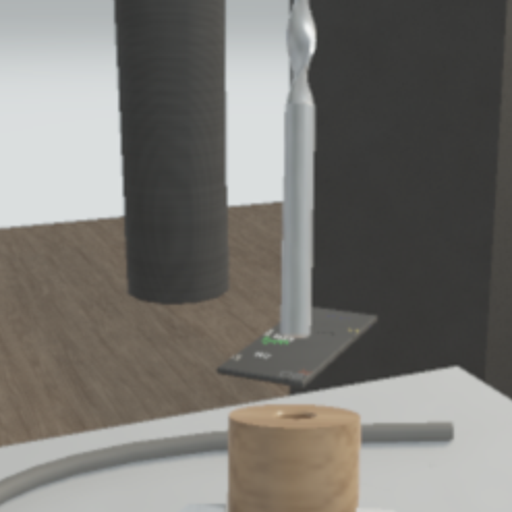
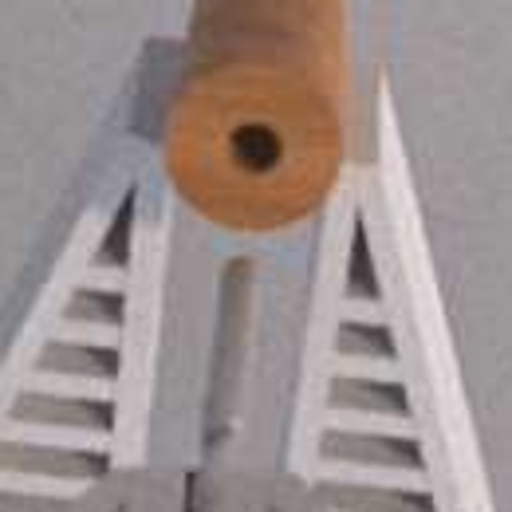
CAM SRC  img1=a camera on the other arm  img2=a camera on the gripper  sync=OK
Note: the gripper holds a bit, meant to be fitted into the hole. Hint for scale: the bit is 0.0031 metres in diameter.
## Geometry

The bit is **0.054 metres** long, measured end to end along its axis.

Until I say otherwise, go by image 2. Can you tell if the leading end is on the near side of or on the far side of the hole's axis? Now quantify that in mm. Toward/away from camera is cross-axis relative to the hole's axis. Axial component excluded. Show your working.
Image 2: leading end at (241, 271), hole at (252, 149)
Image 1: leading end at (295, 336), hole at (294, 415)
Let g be the gap along the axis, d the offset away from image 2's camera, and s the offset to the right in image 2
s ≈ 0.3 mm
In image 2 it looks 9.5 mm out along the axis: 0.4 g + 0.92 d = 9.5
In image 1 it looks 8.2 mm out along the axis: 0.98 g - 0.18 d - 0.01 s = 8.2
Solving: g = 9.5 mm, d = 6.2 mm
So: 6.2 mm to the far side
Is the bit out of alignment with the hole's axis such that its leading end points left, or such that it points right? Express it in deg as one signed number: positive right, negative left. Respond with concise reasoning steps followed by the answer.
Leading end at (241, 271)
30 mm back along its center line: (216, 485)
If it were straight, that would be at (216, 485)
The difference has a component of 0.0 px right
At about 15.66 px/mm, that's 0.0 / 15.66 = 0.0 mm
Its tail end leans asin(0.0 / 30) = 0° that way
So: 0
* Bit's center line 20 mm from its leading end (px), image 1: (298, 145)
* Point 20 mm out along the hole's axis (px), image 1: (297, 236)
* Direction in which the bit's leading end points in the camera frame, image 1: [-0.02, 1.00, 0.06]
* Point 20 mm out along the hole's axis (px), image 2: (239, 260)
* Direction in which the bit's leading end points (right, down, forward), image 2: [0.04, -0.36, 0.93]
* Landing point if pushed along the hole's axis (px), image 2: (247, 219)
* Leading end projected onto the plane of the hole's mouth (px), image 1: (294, 425)
